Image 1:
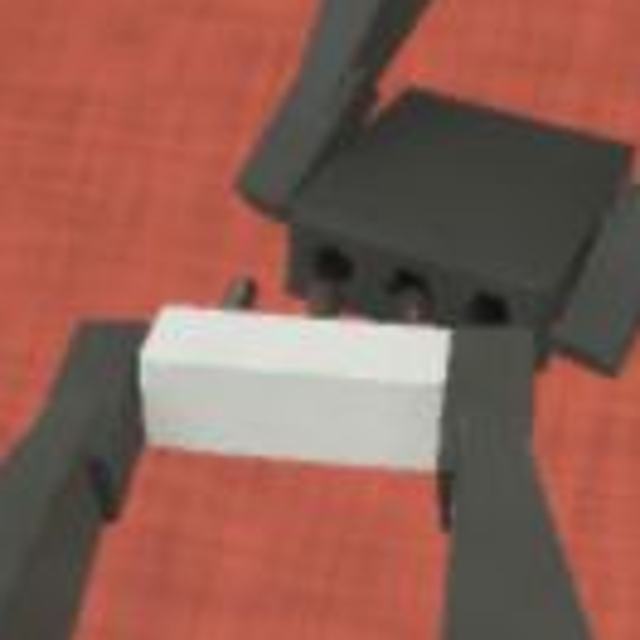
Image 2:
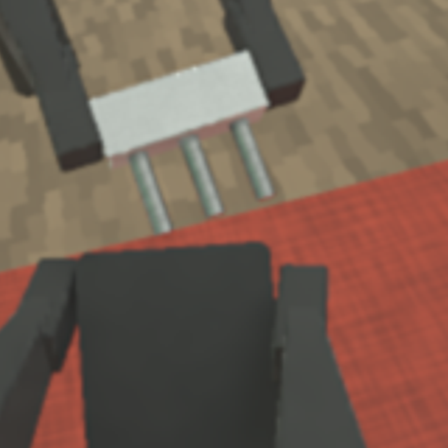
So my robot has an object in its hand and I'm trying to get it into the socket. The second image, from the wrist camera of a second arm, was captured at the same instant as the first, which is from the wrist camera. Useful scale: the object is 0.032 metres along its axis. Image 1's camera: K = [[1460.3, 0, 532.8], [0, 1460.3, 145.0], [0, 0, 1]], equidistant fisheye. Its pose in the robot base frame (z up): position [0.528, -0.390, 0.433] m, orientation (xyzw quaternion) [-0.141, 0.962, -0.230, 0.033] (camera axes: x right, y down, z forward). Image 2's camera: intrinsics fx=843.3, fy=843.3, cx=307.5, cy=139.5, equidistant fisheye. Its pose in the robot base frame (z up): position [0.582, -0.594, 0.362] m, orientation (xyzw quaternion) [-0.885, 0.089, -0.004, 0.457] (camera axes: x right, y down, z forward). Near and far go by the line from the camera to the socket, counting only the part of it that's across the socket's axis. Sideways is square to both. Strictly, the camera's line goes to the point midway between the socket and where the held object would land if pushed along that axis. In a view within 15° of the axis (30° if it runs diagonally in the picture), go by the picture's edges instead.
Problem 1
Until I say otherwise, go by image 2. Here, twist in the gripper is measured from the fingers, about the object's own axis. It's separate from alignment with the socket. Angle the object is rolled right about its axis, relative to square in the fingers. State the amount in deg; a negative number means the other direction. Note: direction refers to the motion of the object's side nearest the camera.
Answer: -4
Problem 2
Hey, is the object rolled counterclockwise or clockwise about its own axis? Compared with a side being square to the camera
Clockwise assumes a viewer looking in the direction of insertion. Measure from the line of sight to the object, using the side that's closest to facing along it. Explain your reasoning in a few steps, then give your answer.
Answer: Across its leading end, its midline runs from [155, 236] to [275, 195]
Square to the camera, that would run from [155, 237] to [276, 193]
So it's rolled about 7° counterclockwise
Answer: counterclockwise
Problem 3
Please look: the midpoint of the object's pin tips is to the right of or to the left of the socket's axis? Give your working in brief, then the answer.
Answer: Leading end at [215, 215], socket at [176, 252]
Gap along the axis ≈ 7.4 mm
Pushed straight in, it lands at [218, 248]
Its miss has a component of 41.9 px right
Scale that way ≈ 4.57 px/mm
Offset = 41.9 / 4.57 = 9.2 mm
Answer: right
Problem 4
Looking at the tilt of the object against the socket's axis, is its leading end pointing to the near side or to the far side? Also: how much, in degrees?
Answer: far side, 6°
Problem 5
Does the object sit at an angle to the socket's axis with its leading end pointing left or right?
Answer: right
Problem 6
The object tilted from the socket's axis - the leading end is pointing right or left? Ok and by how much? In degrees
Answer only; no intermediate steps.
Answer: right, 16°
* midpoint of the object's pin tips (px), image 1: [327, 296]
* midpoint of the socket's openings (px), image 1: [407, 292]
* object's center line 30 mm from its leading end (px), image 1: [292, 407]
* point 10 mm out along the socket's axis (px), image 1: [380, 327]
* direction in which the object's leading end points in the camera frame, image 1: [0.02, -0.36, 0.93]
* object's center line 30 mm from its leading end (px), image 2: [171, 92]
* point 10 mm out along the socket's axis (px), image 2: [173, 207]
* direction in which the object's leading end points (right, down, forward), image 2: [0.36, 0.92, -0.17]
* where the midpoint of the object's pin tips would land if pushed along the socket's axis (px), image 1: [348, 271]
